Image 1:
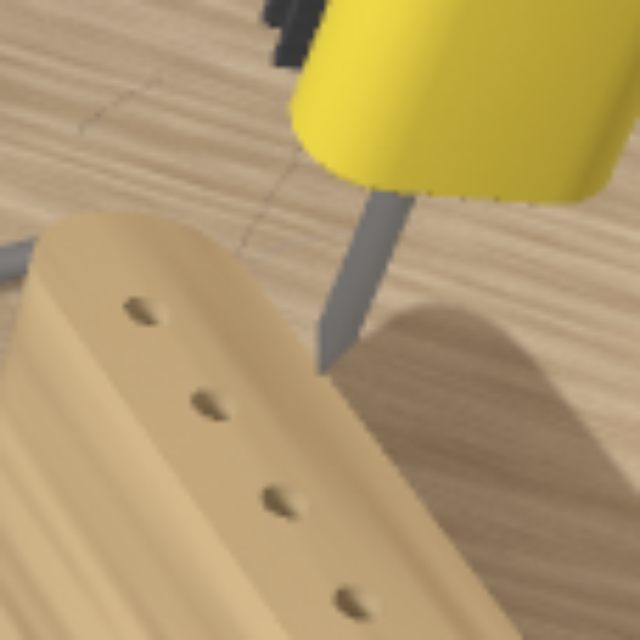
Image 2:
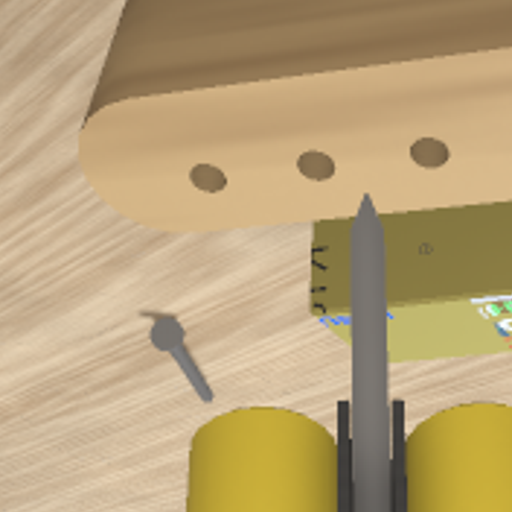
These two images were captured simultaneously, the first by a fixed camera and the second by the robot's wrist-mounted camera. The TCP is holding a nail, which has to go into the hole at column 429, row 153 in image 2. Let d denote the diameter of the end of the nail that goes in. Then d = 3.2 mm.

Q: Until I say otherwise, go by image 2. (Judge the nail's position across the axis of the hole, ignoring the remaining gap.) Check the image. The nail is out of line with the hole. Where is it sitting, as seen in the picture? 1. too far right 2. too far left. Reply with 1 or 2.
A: 2
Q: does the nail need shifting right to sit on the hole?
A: yes
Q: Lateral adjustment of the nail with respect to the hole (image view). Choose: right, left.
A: Right
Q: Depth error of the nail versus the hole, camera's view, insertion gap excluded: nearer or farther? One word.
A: nearer
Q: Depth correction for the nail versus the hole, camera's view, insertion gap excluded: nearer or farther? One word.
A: farther
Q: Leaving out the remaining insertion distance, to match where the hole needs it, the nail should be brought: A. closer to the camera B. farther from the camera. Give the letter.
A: B
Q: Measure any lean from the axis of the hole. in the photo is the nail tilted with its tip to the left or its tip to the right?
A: left
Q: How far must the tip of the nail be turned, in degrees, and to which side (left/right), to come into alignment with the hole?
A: 9 degrees, right
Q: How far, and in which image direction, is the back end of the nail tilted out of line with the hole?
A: 9° to the right
